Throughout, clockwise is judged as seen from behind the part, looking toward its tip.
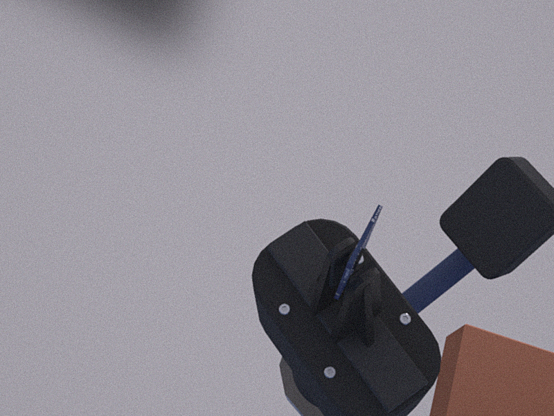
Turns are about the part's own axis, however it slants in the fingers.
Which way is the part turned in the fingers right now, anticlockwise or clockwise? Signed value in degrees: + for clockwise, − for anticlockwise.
27
